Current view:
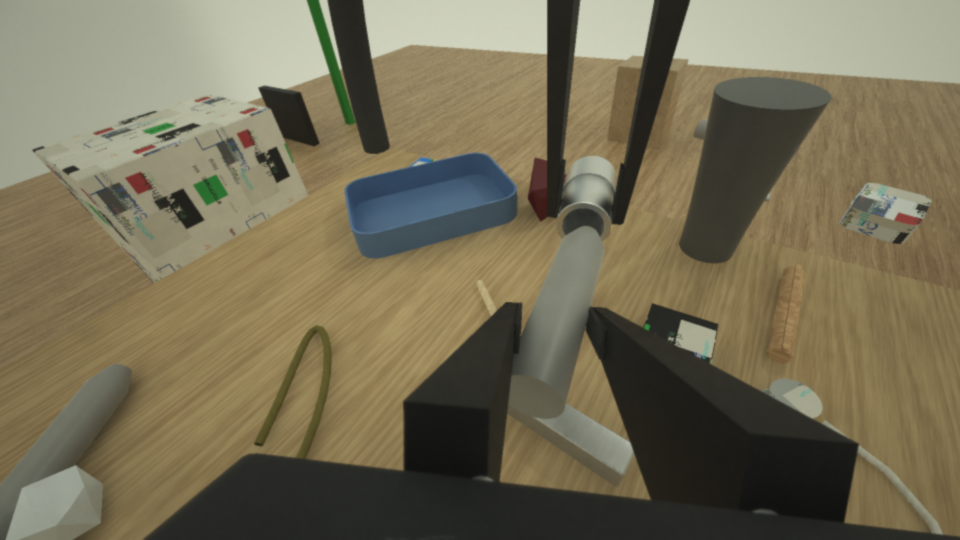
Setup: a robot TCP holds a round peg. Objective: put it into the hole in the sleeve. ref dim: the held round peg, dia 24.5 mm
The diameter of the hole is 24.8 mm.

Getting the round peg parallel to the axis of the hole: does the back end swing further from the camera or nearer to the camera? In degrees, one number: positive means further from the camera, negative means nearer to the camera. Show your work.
If it were straight, the round peg would be seen about 33° from end-on
It's seen about 33° from end-on
Its back end leans 33 - 33 = 0°
So: 0
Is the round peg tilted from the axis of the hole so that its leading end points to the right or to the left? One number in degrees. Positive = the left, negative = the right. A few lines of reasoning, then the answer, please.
Leading end at (586, 236)
50 mm back along its center line: (568, 289)
If it were straight, that would be at (578, 292)
The difference has a component of 10.3 px to the left
At about 2.12 px/mm, that's 10.3 / 2.12 = 4.9 mm
Its back end leans asin(4.9 / 50) = 6° that way, so its leading end points to the right
So: -6
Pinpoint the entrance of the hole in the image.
(582, 226)
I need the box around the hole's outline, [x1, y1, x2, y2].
[562, 208, 604, 243]
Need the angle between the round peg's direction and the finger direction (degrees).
33
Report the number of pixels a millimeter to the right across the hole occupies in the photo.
1.7
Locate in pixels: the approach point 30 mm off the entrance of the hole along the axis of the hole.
(578, 254)
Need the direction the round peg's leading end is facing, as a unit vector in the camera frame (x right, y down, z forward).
[0.38, -0.58, 0.72]
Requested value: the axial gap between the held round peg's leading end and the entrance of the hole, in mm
10.4
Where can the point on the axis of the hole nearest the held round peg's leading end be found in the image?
(581, 235)
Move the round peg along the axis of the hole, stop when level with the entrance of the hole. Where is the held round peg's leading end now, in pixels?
(587, 227)
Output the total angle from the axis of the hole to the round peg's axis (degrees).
6
